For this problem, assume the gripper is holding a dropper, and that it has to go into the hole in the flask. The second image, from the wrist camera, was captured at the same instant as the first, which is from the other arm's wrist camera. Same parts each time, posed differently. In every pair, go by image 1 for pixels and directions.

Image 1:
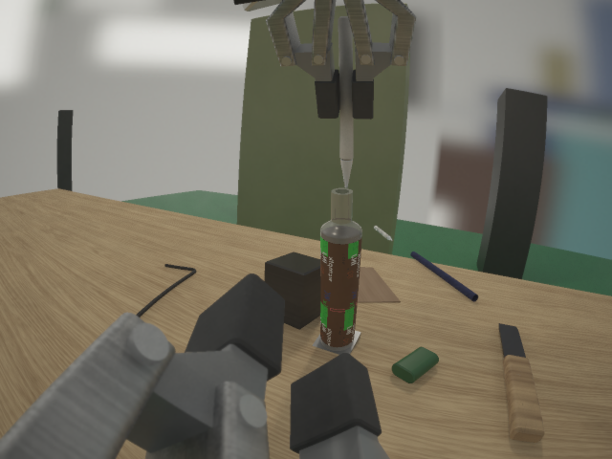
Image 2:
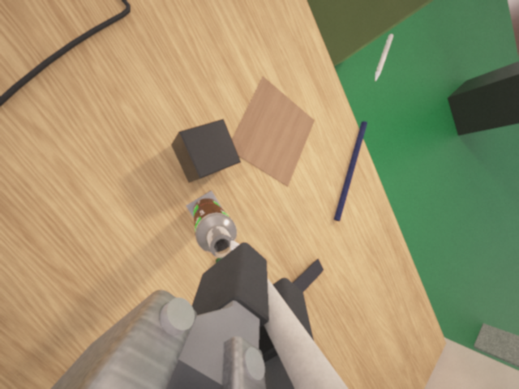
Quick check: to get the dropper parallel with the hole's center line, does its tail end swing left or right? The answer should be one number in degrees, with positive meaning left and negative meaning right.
0.0
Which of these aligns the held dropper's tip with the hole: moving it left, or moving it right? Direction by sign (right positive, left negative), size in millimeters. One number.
-2
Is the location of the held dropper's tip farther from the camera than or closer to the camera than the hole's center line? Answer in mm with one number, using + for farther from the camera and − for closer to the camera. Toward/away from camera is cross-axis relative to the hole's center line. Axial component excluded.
5
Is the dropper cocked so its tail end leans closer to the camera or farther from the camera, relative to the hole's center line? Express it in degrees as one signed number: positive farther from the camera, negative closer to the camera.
0.0
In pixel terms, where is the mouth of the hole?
[342, 191]
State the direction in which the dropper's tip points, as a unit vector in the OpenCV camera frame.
[0.03, 0.90, 0.43]

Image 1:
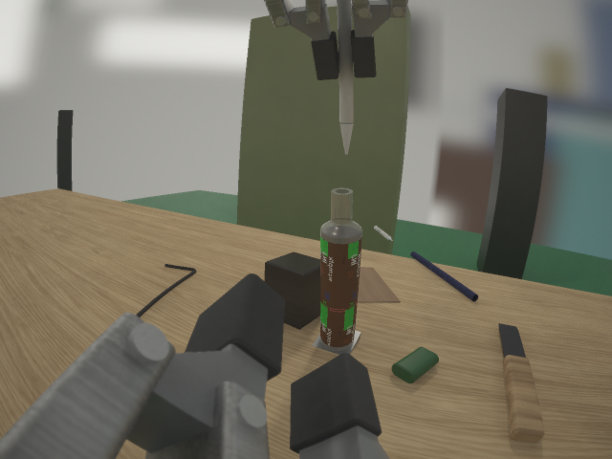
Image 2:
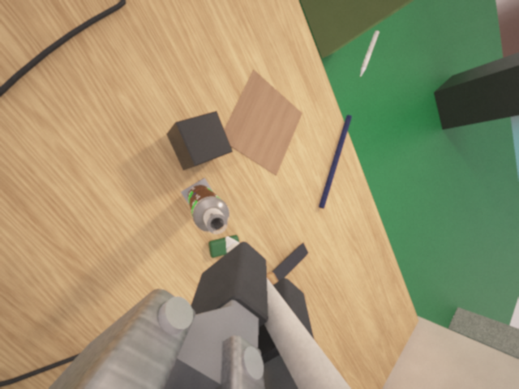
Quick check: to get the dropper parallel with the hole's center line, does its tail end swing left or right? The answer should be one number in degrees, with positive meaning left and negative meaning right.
0.0
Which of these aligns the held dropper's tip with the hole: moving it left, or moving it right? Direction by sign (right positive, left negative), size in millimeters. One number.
-2
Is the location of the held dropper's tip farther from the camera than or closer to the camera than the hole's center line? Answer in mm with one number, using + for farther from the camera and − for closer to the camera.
0
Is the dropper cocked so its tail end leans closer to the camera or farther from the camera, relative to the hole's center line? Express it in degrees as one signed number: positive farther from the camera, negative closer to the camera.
0.0
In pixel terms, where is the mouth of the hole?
[342, 191]
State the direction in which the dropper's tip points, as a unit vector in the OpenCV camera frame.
[0.03, 0.90, 0.43]

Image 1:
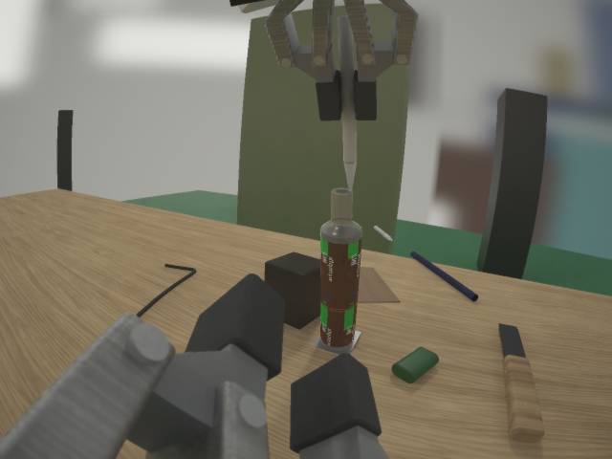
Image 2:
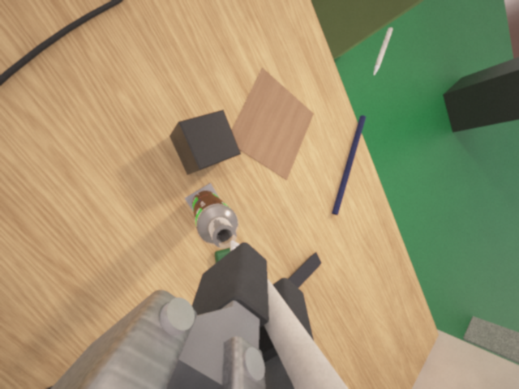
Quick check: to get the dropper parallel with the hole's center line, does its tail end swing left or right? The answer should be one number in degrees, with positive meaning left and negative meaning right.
-1.6
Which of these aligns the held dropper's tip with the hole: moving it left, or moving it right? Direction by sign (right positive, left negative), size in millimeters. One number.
-5
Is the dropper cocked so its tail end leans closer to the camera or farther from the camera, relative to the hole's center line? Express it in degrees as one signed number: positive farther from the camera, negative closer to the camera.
0.2
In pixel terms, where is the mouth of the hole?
[342, 191]
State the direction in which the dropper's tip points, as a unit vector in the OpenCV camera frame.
[0.06, 0.90, 0.43]

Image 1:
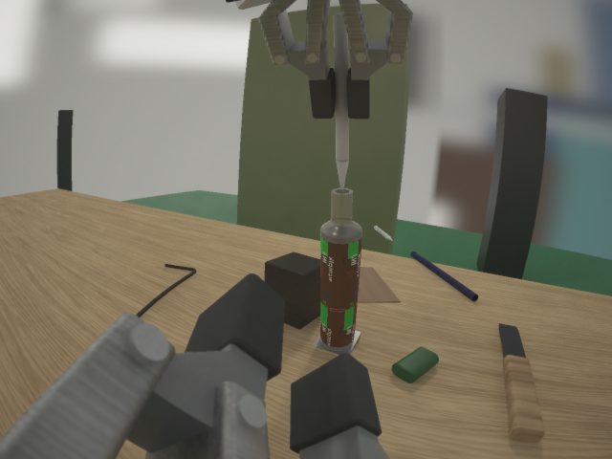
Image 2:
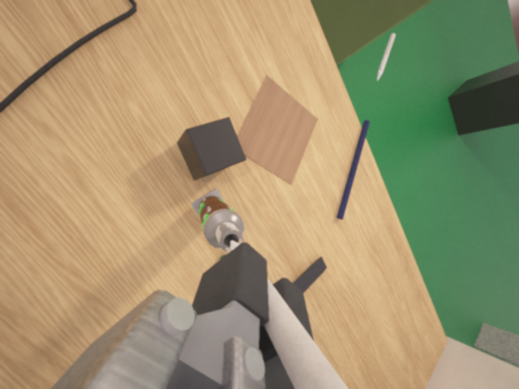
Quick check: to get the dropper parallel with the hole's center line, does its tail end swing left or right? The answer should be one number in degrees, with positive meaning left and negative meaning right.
0.0
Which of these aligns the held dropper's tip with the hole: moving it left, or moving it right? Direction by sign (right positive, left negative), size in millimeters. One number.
0
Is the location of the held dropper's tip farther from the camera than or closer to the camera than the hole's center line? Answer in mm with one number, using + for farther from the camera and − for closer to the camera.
0
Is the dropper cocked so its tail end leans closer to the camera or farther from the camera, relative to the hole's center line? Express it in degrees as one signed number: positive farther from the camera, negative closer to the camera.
0.0
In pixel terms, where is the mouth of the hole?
[342, 191]
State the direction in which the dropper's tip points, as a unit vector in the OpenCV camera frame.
[0.03, 0.90, 0.43]

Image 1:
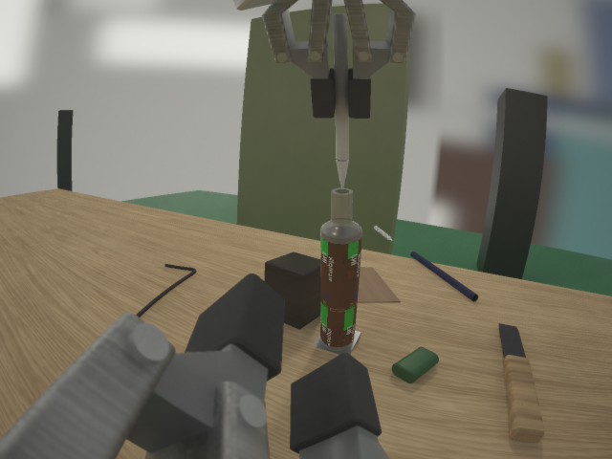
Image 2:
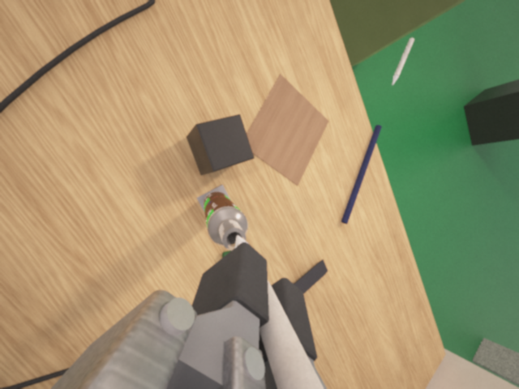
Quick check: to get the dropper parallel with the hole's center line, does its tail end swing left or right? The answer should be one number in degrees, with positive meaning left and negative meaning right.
-0.3
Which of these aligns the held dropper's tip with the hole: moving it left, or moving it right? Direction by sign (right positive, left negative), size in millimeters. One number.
0
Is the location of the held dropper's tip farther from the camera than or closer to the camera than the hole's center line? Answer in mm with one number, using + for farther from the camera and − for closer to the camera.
2
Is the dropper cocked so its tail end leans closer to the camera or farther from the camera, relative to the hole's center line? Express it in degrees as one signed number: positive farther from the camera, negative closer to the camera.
-2.6
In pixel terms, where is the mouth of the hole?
[342, 191]
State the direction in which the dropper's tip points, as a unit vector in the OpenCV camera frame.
[0.04, 0.88, 0.47]
